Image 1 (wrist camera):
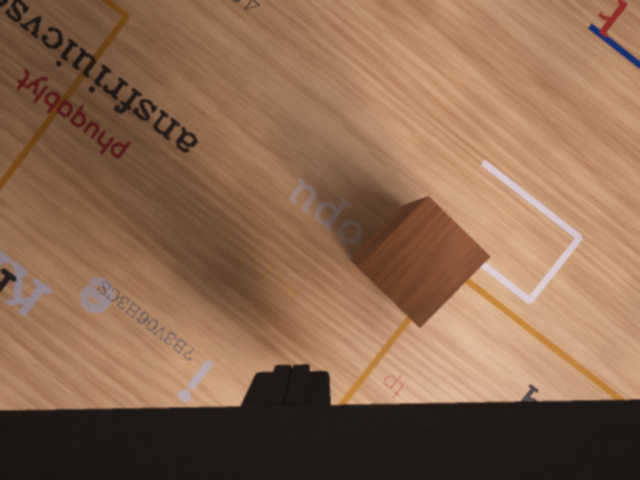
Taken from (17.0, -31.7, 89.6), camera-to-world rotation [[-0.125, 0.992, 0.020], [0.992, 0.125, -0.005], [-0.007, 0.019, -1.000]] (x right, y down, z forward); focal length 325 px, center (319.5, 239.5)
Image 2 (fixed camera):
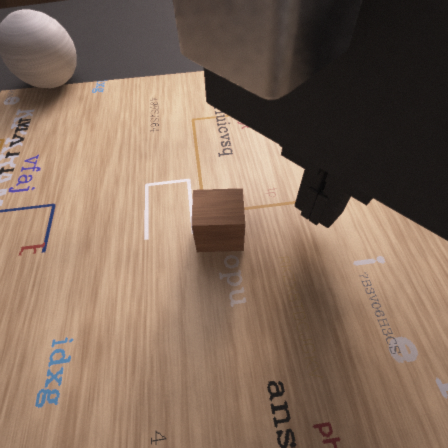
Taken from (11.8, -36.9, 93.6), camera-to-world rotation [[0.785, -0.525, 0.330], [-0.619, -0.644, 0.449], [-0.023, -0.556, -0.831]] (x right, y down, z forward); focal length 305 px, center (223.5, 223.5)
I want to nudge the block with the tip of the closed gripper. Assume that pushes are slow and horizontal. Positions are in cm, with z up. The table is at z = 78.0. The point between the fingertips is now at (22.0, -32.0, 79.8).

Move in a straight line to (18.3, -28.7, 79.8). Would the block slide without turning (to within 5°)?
No
